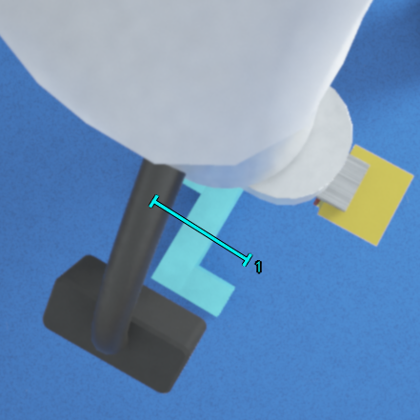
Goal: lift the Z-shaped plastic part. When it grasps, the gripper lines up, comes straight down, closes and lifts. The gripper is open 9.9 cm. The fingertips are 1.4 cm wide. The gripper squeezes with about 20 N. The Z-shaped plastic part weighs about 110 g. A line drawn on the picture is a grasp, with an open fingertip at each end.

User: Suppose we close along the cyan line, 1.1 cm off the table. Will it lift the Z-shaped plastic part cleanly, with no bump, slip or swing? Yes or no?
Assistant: Yes
